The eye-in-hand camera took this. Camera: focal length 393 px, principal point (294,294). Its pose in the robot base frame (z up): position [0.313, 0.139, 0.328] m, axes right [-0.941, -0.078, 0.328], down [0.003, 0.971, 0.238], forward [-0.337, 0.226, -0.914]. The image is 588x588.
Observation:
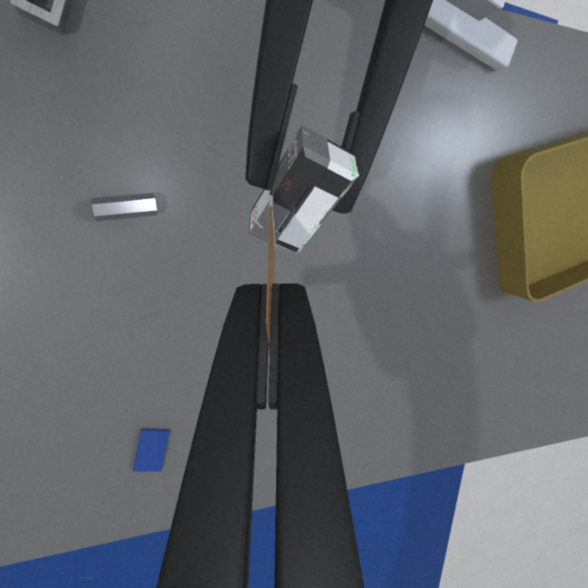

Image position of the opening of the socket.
(293,211)

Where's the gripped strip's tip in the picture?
(272,213)

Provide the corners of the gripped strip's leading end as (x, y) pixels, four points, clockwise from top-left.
(269,188), (272,188), (275,235), (273,235)

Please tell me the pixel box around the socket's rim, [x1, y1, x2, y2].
[277, 187, 312, 233]

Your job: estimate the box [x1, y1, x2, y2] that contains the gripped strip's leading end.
[269, 188, 275, 235]

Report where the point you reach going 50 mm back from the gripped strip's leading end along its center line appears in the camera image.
(270,328)

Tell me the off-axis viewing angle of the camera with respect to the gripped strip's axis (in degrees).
37°

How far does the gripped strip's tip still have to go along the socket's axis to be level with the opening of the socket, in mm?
1 mm

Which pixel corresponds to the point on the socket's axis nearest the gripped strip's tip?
(293,213)

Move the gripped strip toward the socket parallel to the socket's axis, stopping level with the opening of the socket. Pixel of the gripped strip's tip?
(272,212)

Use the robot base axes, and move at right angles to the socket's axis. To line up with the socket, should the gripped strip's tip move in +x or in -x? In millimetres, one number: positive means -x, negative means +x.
7

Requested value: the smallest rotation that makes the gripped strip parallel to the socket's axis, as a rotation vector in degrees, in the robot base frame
[0, 0, 0]

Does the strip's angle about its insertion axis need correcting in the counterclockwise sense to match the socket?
No.

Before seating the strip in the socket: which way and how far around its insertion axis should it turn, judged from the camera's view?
clockwise 30°

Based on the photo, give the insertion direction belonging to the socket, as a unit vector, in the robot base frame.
[-0.21, -0.58, -0.78]

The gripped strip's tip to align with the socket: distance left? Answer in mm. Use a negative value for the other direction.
-7

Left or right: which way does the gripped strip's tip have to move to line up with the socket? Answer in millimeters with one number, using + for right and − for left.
7
